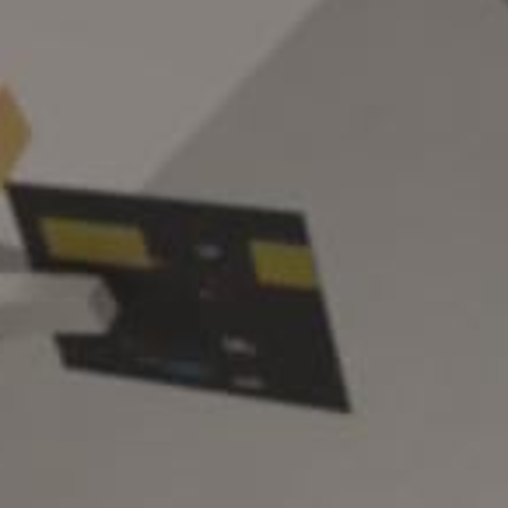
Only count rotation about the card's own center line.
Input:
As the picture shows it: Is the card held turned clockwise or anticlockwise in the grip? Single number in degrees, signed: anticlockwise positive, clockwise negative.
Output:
-15
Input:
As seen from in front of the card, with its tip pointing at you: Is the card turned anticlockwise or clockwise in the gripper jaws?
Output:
Clockwise
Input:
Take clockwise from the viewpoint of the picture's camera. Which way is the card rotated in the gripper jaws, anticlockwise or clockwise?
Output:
Clockwise
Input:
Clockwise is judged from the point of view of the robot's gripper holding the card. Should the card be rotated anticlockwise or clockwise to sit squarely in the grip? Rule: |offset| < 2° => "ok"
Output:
Clockwise
